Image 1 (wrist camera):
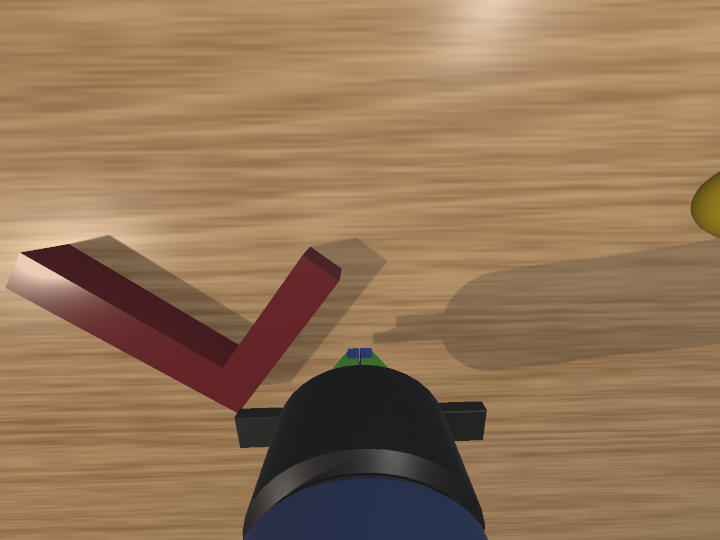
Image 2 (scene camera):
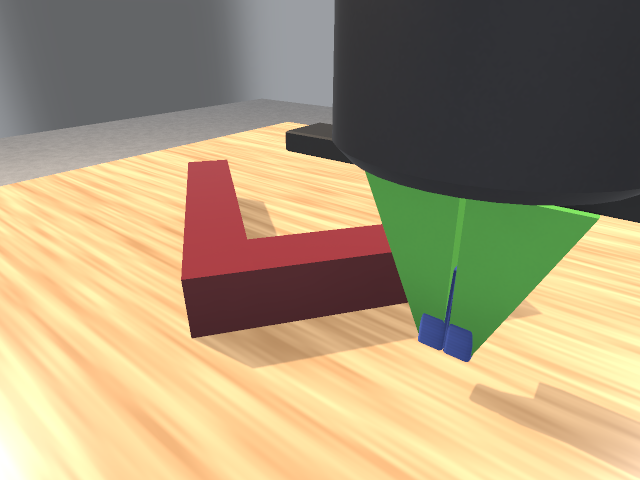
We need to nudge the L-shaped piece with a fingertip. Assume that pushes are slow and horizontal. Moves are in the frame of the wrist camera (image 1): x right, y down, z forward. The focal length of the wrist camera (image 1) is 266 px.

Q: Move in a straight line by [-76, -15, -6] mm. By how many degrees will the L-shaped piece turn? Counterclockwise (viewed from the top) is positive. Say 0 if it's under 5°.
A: 0

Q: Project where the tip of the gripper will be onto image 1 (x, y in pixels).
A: [236, 331]

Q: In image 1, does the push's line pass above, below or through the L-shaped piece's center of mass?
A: Through it
